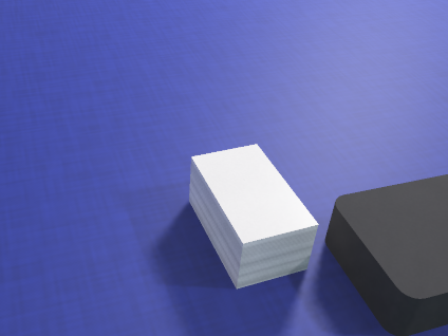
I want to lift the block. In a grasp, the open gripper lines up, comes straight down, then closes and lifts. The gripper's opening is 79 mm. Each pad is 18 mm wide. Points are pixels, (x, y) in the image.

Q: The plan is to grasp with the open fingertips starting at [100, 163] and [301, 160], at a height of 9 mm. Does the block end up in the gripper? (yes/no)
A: no
